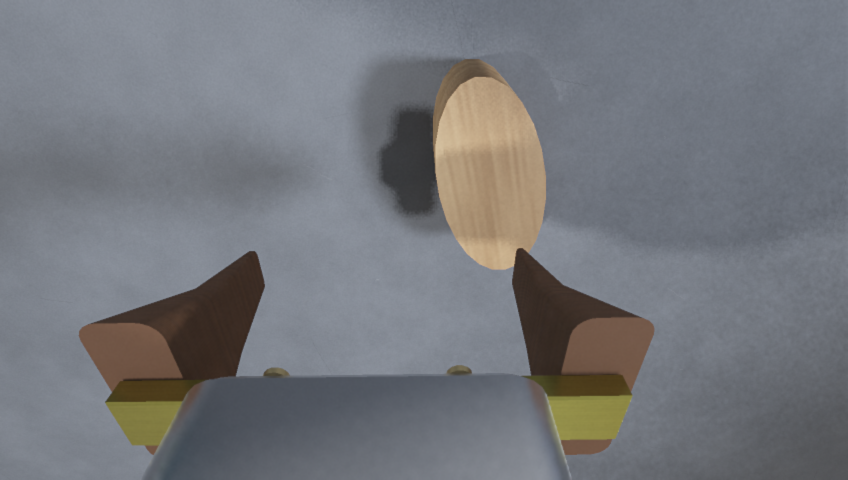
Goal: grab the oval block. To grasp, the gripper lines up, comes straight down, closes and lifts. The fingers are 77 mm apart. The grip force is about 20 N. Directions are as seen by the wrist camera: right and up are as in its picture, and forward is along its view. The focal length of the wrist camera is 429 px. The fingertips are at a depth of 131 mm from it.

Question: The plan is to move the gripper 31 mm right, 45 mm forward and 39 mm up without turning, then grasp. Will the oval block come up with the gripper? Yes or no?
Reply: Yes

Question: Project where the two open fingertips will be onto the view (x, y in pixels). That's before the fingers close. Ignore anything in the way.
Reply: (379, 166) and (567, 164)

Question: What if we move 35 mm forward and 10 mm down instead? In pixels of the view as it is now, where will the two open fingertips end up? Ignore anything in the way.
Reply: (294, 289) and (493, 287)

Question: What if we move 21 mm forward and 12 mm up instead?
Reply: (283, 229) and (501, 227)

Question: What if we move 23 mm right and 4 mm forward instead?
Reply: (340, 267) and (584, 265)
